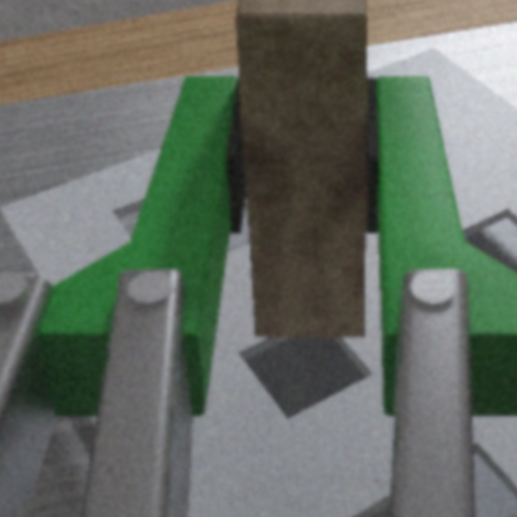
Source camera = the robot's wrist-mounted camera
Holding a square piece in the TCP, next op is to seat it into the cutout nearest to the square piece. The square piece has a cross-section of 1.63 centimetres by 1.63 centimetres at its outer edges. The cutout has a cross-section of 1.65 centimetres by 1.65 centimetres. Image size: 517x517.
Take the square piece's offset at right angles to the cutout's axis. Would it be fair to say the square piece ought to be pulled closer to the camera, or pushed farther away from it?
pushed
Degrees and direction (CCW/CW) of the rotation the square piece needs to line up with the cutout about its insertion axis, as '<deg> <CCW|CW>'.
33.5 CCW
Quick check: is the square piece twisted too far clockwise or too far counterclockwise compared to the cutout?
clockwise
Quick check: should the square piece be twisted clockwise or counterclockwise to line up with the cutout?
counterclockwise
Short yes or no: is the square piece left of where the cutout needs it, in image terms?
No
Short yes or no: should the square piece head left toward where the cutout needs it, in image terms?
Yes
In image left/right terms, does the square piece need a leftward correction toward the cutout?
Yes
